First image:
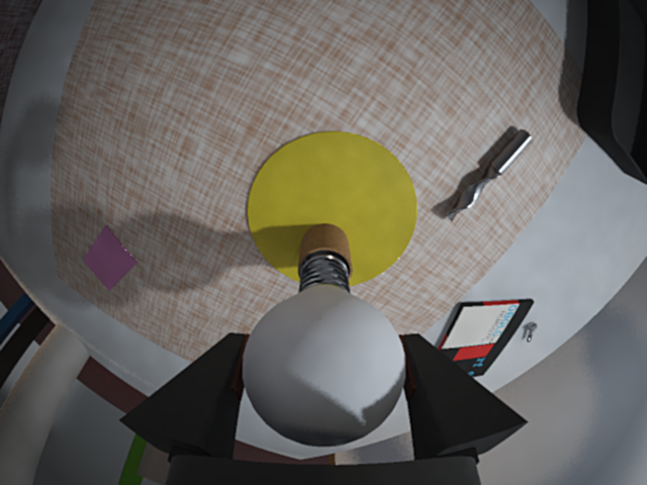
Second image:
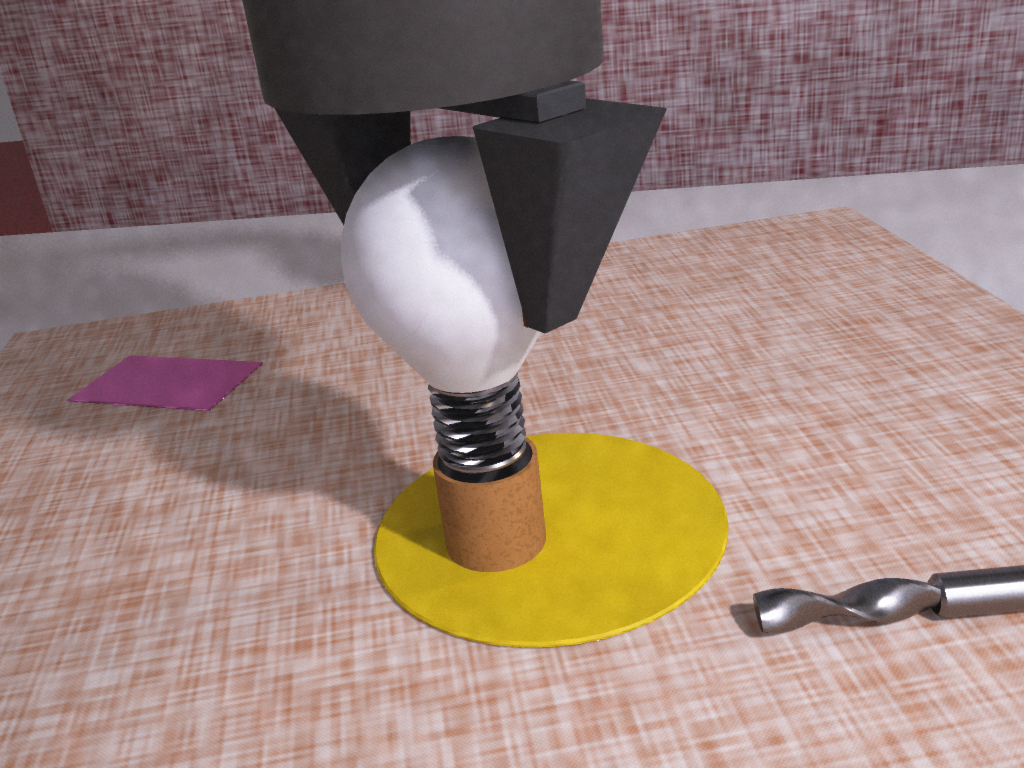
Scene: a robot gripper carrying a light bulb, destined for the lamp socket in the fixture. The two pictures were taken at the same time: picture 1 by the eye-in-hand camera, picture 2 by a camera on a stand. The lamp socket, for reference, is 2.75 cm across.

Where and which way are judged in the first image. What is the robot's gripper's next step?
It's lined up and straight, so push it straight in.
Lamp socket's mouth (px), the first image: [325, 271]
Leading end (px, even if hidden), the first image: [324, 273]
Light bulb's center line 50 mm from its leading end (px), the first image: [324, 347]
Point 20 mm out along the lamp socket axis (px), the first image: [325, 295]
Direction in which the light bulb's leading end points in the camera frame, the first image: [0.01, -0.49, 0.87]
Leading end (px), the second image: [483, 451]
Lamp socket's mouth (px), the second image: [484, 456]
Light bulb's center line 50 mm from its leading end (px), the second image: [461, 289]
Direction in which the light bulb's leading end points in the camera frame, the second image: [0.10, 0.88, 0.46]
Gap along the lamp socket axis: 2 mm
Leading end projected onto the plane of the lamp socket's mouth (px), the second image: [483, 456]
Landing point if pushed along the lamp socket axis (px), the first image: [324, 271]

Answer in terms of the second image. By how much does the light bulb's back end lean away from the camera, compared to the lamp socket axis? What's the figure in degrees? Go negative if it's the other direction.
0
